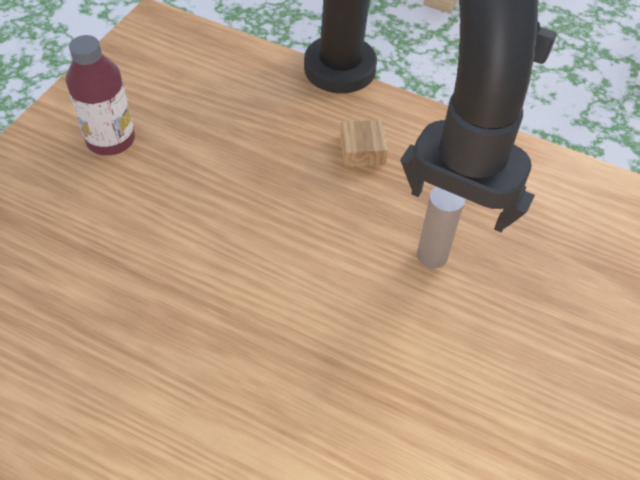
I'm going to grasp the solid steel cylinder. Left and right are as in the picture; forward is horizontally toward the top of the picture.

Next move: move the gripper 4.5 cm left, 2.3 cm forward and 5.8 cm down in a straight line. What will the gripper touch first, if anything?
The solid steel cylinder
